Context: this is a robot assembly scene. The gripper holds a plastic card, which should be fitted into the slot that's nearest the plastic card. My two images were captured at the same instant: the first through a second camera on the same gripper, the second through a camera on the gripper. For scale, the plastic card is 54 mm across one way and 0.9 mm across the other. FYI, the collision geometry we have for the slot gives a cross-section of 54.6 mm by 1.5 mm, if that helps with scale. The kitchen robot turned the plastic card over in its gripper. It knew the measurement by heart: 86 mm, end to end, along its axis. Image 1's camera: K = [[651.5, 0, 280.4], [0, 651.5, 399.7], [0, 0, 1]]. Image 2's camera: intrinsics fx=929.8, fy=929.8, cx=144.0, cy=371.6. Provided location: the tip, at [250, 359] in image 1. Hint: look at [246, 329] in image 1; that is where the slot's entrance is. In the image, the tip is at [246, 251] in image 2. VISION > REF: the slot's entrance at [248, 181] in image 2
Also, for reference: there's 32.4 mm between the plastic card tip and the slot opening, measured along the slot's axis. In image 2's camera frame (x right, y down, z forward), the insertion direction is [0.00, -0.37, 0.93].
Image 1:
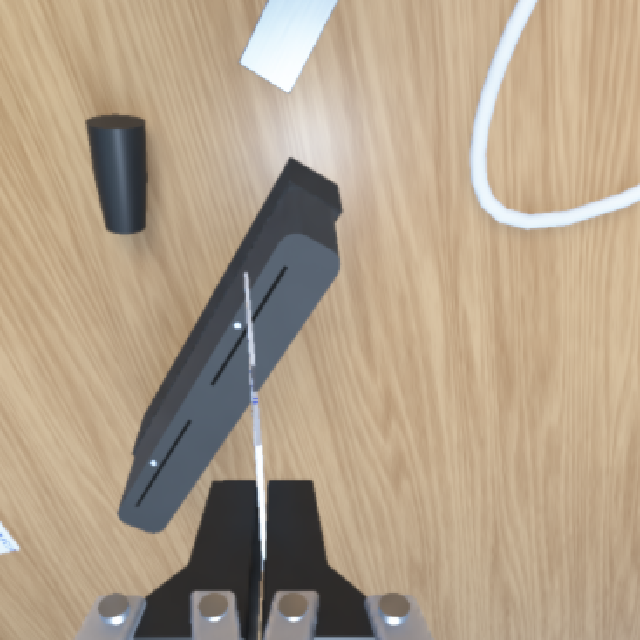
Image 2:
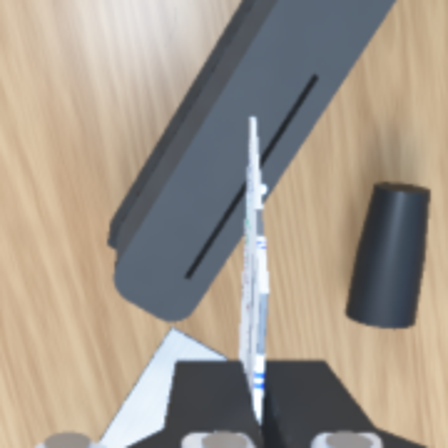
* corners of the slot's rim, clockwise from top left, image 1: [282, 267], [286, 269], [214, 384], [211, 382]
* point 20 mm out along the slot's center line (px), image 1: [242, 360]
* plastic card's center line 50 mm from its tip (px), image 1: [257, 455]
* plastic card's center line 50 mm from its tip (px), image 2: [248, 363]
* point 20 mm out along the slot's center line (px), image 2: [259, 198]
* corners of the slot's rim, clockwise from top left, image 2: [311, 76], [317, 80], [191, 277], [185, 274]
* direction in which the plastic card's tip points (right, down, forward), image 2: [0.09, -0.46, 0.88]
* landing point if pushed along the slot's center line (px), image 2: [232, 217]
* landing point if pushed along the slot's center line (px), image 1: [256, 307]
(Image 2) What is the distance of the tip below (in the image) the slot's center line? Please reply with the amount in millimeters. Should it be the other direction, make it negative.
8.4
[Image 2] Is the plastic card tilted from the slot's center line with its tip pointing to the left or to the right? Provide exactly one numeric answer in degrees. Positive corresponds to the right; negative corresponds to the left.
5.2
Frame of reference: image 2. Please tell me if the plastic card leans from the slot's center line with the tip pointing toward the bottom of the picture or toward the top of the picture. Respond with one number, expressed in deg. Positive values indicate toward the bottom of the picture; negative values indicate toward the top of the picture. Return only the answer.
-6.0
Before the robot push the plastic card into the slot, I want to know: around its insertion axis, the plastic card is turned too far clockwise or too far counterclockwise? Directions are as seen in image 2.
Too far counterclockwise
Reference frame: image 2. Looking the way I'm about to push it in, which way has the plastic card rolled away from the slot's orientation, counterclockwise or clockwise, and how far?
Counterclockwise, 31.0°.
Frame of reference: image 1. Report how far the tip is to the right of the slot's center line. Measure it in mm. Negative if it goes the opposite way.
2.3
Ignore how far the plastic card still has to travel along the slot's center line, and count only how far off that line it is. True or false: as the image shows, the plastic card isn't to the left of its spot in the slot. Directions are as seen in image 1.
True
